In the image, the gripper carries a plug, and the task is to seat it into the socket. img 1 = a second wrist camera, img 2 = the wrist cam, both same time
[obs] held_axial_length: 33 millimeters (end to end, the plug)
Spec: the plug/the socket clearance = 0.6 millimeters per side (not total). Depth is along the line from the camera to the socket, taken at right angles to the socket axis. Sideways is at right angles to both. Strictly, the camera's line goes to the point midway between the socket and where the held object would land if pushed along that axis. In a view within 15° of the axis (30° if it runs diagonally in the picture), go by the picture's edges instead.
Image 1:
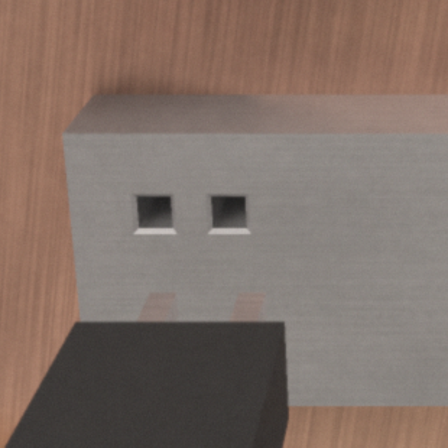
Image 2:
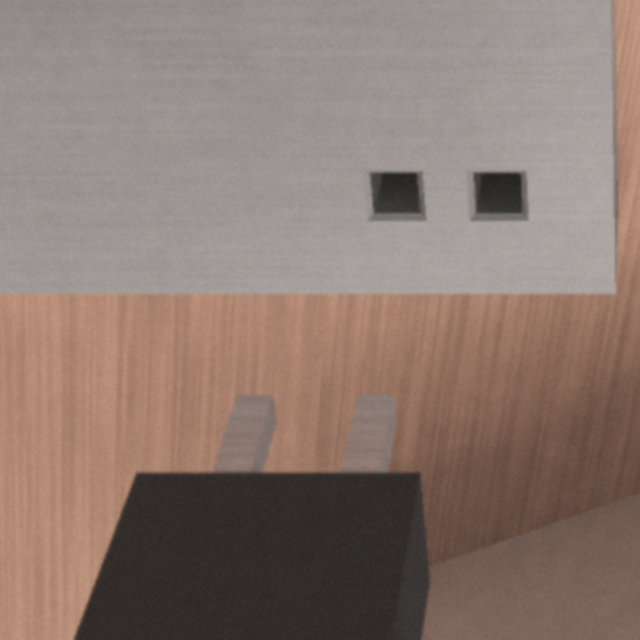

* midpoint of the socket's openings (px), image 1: (191, 214)
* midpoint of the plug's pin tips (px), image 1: (208, 304)
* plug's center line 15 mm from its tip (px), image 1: (174, 394)
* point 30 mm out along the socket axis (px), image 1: (123, 357)
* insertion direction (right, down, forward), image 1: [0.00, -0.30, 0.95]
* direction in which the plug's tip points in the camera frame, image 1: [0.00, -0.30, 0.95]
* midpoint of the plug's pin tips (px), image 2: (317, 408)
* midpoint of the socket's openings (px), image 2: (446, 196)
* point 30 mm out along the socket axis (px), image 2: (396, 453)
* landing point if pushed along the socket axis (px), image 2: (367, 214)
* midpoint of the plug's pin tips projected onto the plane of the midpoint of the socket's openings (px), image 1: (248, 199)
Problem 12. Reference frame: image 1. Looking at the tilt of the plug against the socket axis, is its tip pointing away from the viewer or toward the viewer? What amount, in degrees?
0 degrees
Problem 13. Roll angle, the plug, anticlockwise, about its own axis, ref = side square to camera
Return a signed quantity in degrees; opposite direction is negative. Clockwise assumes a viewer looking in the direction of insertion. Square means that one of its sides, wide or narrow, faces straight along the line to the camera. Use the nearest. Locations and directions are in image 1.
22
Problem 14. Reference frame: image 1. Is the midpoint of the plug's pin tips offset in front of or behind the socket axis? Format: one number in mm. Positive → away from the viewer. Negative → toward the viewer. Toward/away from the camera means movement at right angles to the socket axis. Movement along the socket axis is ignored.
-4
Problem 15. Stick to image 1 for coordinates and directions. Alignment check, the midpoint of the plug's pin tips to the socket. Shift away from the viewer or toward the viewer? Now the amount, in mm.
4 mm away
